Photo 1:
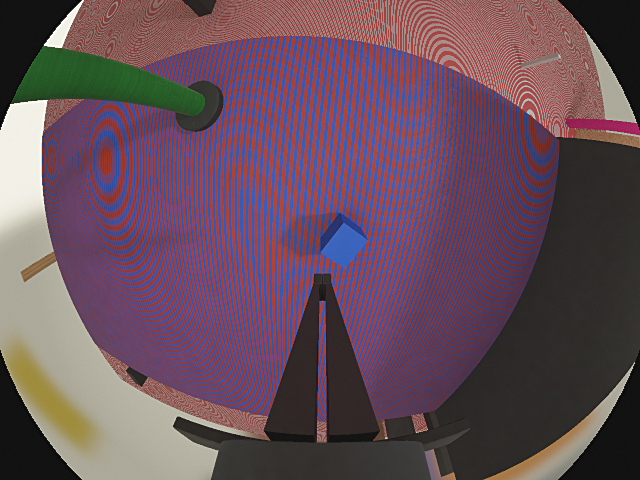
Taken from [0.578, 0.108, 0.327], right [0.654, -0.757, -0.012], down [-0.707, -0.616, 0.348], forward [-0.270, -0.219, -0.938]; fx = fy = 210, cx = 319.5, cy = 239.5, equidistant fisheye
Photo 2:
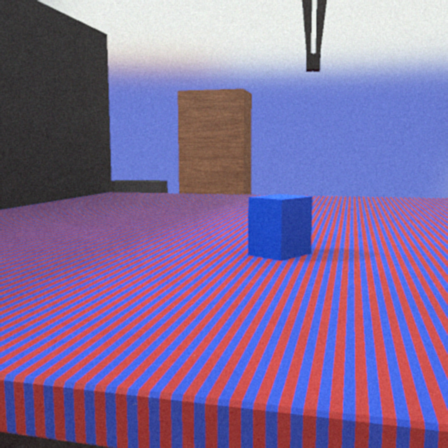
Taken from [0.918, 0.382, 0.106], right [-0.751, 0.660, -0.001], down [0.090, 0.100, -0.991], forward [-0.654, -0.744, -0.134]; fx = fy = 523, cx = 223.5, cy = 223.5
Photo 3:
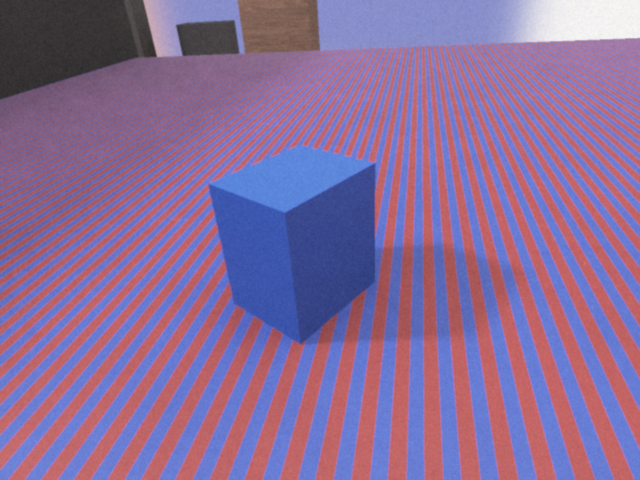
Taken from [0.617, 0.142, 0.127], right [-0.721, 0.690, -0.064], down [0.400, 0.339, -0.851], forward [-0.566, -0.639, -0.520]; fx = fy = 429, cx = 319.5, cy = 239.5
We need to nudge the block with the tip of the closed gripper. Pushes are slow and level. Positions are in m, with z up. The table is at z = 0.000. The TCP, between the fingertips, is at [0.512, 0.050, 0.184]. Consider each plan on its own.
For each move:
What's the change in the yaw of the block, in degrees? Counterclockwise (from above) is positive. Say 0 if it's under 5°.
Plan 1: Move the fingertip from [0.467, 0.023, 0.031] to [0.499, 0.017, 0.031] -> 0
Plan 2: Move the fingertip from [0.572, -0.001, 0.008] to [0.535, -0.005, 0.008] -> -28
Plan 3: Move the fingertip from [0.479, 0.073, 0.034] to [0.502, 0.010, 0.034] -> 40
